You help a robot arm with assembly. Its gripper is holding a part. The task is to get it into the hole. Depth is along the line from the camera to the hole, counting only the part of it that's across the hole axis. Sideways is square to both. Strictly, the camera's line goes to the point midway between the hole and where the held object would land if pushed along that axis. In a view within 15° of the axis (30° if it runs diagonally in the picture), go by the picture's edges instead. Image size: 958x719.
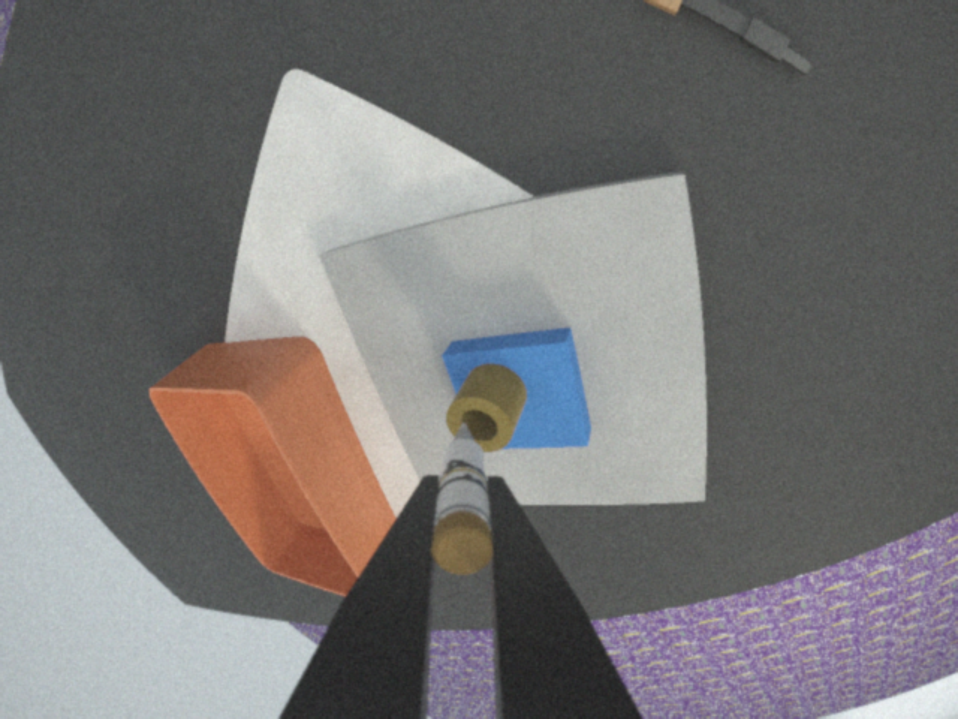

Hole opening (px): (478, 426)
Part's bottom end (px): (463, 424)
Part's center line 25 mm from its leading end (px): (463, 448)
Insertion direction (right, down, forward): [0.31, -0.51, 0.80]
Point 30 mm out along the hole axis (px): (454, 474)
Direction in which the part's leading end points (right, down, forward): [-0.03, -0.21, 0.98]
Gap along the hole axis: 6.7 mm
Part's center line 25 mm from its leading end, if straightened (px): (441, 465)
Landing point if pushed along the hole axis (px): (469, 415)
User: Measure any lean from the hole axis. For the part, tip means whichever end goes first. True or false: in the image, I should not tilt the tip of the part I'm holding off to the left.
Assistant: True
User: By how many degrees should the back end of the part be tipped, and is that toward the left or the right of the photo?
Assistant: 10°, toward the left.
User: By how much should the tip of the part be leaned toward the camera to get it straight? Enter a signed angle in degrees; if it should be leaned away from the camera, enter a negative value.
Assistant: 27°
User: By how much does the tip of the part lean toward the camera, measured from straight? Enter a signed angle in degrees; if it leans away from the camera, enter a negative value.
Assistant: -27°
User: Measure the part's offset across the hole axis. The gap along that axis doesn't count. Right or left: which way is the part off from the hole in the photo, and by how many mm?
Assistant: Left, 5.8 mm
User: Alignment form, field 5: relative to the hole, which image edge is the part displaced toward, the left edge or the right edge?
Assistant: Left edge
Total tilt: 28 degrees
